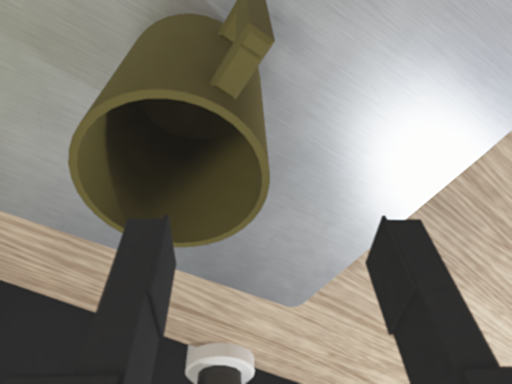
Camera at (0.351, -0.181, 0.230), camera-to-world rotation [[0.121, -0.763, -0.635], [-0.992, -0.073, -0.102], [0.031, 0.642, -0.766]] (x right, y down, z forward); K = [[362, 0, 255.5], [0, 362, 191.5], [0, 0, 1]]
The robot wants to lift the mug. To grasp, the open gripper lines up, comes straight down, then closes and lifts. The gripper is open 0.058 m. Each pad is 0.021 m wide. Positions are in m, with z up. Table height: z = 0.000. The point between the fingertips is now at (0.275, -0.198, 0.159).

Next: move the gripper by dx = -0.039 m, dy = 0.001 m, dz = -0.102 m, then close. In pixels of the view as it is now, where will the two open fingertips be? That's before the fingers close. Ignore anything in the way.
(198, 152) and (299, 153)

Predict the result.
It's held firmly, and lifts cleanly.
